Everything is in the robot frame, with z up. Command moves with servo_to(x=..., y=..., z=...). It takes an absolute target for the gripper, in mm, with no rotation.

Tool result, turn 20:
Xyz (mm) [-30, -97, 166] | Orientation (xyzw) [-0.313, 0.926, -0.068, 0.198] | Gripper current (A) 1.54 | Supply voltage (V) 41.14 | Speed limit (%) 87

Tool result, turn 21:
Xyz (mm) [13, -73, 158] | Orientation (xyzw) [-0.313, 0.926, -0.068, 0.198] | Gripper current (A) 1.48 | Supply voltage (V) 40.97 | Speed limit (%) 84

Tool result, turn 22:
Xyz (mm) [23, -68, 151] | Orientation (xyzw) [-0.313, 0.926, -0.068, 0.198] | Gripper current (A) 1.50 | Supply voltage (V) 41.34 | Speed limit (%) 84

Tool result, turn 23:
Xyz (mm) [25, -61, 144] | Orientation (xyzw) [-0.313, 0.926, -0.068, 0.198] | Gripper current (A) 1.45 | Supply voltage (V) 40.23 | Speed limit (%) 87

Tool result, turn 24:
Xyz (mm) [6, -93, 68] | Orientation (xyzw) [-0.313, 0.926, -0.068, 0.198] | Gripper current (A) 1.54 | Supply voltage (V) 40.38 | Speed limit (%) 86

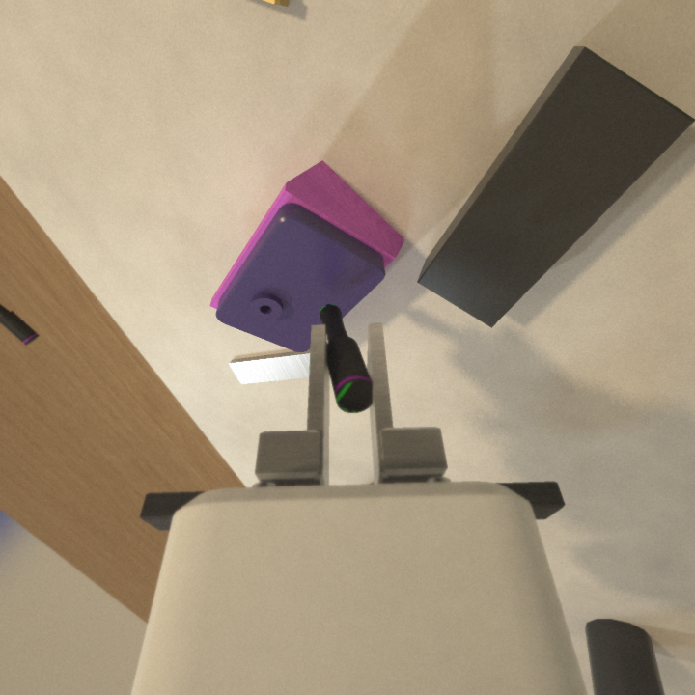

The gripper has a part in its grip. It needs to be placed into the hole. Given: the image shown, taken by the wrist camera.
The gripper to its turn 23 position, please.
servo_to(x=25, y=-61, z=144)
